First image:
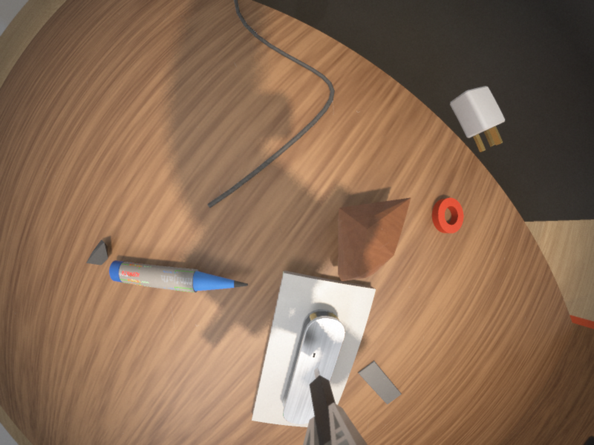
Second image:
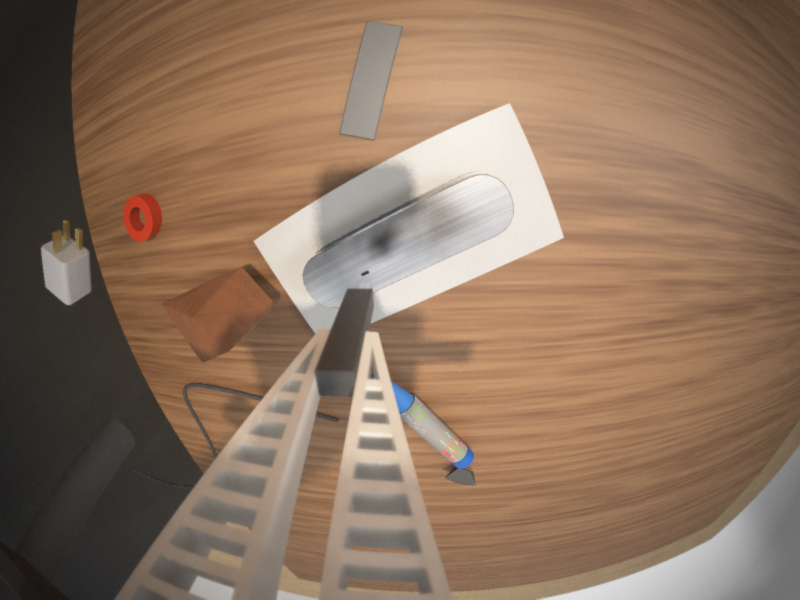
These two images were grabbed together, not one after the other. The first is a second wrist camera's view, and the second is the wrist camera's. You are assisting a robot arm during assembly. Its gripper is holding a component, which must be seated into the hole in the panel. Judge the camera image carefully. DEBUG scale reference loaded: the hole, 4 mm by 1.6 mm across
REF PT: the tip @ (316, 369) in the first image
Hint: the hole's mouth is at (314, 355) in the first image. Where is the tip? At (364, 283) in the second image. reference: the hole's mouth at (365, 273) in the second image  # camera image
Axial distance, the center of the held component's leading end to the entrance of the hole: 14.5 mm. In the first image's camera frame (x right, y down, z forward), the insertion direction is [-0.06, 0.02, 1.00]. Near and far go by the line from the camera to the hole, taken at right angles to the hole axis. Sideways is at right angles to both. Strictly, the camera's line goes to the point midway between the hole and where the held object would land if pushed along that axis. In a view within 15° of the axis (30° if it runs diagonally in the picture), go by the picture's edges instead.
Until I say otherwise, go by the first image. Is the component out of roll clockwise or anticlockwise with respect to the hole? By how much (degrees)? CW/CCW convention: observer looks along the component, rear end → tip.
Can't tell exactly from this view: probably between 40° clockwise and 9° clockwise. A closer look or another angle would help.

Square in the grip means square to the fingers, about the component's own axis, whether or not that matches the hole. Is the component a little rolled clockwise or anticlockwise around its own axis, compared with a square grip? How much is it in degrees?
Can't tell exactly from this view: somewhere between 8° clockwise and 23° anticlockwise. A closer look or another angle would help.

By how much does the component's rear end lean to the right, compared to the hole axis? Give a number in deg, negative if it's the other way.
-2

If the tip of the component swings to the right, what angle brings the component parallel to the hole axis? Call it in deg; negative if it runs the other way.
-2

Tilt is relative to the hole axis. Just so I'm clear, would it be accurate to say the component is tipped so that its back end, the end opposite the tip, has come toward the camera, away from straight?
No

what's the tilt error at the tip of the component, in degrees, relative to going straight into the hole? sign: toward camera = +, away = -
+3°

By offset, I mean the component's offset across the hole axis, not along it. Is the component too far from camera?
Yes

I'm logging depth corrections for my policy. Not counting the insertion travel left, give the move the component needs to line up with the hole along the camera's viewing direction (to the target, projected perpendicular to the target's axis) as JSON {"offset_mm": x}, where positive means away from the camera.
{"offset_mm": -2.4}
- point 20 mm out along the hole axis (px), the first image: (318, 370)
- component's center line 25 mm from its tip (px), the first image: (321, 393)
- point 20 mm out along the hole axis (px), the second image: (356, 292)
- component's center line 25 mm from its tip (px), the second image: (356, 311)
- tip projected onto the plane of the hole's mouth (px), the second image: (370, 270)
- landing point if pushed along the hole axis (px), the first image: (313, 358)
